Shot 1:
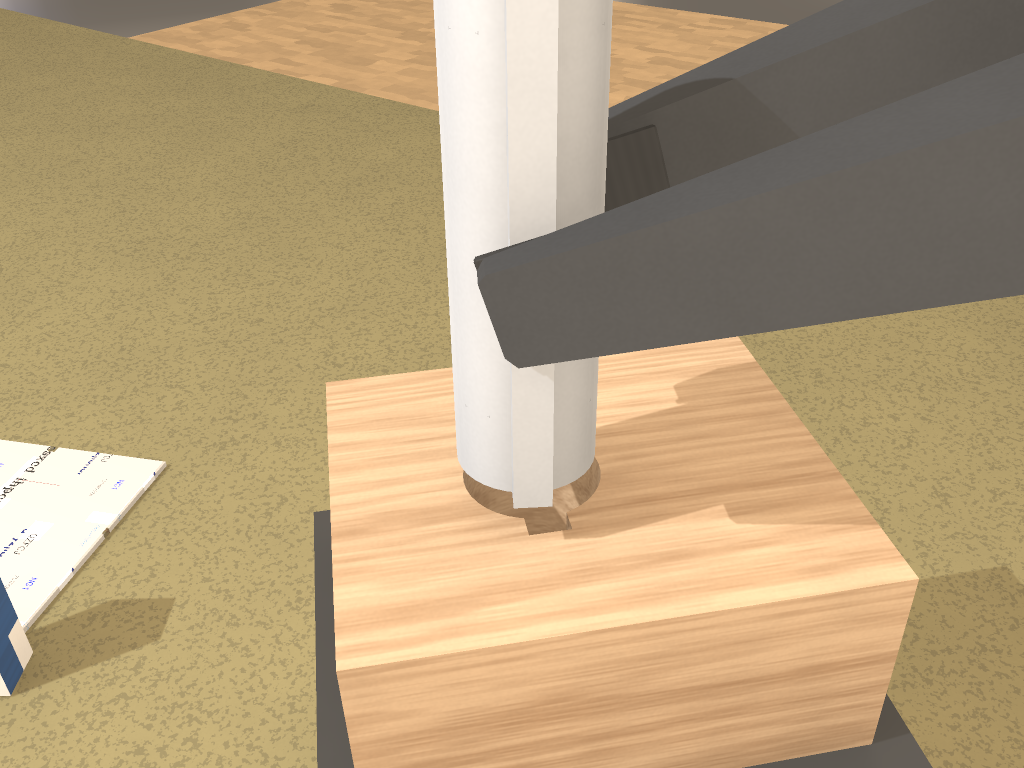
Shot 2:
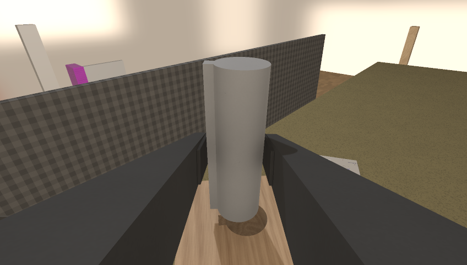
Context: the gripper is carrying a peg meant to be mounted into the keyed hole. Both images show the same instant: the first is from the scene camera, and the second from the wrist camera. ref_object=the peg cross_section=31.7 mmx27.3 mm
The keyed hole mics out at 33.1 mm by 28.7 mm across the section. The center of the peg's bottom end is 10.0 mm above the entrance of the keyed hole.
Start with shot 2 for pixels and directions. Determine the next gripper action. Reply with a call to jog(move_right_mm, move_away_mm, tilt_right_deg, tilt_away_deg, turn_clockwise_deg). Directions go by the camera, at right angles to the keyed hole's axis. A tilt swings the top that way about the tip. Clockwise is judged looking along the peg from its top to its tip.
jog(5.4, -1.4, -2, 1, -7)

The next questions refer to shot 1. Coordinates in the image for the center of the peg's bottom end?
(525, 450)

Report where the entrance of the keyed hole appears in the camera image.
(531, 472)

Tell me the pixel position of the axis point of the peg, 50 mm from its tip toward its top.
(524, 211)

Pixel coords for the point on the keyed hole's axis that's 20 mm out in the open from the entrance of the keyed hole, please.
(530, 393)

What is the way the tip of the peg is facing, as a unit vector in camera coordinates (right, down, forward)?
[0.01, 0.85, 0.52]

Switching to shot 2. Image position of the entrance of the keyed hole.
(246, 217)

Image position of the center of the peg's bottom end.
(237, 205)

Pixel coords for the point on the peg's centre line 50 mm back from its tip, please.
(239, 140)

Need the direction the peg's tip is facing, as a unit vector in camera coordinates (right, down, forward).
[-0.02, 0.87, 0.49]

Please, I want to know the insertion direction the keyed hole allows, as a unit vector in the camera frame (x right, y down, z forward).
[0.02, 0.88, 0.47]

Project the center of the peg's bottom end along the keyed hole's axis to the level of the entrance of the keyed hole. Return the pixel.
(238, 215)

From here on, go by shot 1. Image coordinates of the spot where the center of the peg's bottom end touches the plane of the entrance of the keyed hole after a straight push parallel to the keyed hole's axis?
(526, 489)
